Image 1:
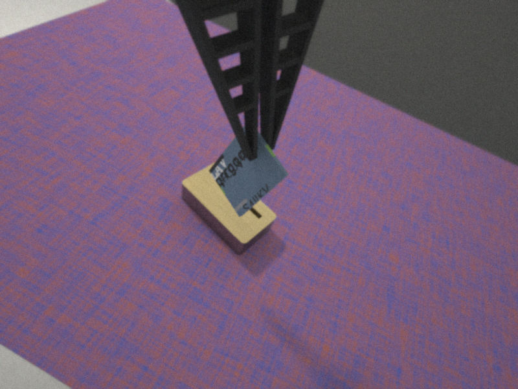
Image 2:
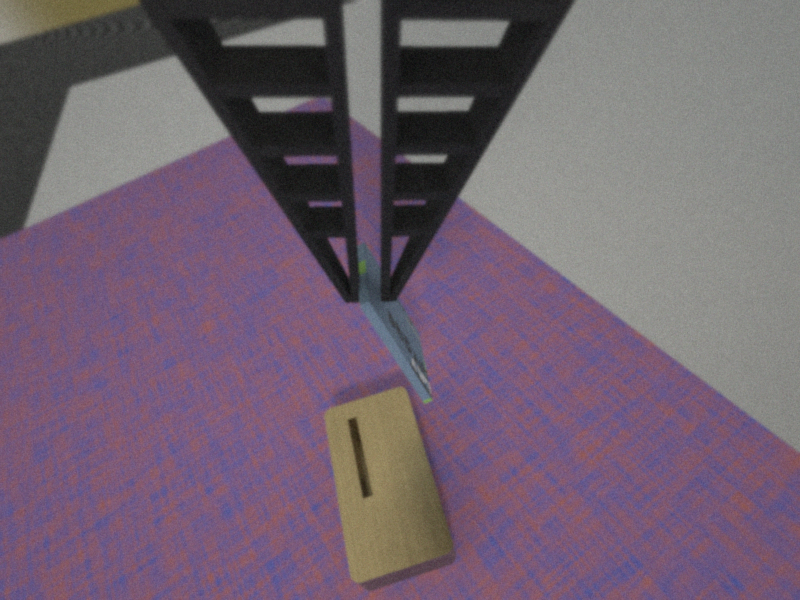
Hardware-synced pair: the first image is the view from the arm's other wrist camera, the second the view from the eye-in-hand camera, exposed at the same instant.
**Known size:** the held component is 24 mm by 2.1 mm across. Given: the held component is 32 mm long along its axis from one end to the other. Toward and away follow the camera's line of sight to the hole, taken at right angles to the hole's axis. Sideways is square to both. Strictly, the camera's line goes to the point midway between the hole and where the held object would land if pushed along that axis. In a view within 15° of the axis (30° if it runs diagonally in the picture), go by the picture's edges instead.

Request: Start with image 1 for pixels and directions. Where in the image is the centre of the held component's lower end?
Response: [225, 193]
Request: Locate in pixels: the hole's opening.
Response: [244, 202]
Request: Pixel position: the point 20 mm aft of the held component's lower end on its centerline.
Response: [250, 166]
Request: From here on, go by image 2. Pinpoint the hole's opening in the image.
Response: [359, 455]
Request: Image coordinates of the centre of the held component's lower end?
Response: [421, 366]
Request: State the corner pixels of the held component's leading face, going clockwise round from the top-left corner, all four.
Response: [412, 337], [419, 334], [432, 400], [424, 404]
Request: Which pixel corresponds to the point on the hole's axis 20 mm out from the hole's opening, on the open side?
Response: [342, 427]
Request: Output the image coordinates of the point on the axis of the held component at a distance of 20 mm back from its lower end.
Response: [387, 310]
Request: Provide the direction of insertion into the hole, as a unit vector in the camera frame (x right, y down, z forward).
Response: [0.15, 0.63, 0.76]
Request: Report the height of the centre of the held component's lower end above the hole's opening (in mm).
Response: 32.0 mm
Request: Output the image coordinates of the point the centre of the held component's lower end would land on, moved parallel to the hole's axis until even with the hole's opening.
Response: [434, 420]
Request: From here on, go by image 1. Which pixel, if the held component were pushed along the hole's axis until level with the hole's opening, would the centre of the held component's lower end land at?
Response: [216, 230]
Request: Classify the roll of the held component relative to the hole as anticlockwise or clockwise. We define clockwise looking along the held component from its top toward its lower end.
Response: Clockwise
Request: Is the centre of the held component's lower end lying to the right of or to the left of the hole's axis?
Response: Left
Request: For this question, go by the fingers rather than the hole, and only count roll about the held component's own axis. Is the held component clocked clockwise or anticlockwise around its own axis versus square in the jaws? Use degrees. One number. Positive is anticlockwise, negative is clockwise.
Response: 2
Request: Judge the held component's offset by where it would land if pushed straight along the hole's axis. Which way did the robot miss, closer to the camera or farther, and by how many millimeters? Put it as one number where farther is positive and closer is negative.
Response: -22.3 mm
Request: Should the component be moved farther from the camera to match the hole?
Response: Yes
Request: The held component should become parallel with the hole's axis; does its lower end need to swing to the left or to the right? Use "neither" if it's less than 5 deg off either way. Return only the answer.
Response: Right
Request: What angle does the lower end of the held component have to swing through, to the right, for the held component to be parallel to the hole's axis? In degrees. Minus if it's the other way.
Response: 20
